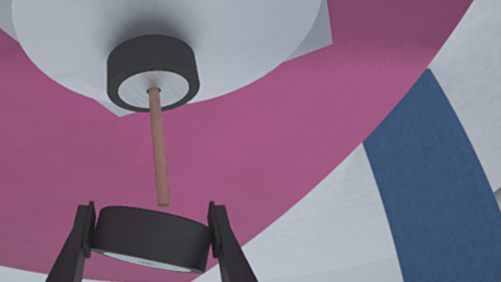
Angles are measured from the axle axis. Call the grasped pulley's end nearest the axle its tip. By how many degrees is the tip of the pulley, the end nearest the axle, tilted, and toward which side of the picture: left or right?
16° to the right
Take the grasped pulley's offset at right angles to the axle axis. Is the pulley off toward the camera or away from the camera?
toward the camera
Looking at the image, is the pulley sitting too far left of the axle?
Yes
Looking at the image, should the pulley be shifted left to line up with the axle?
No
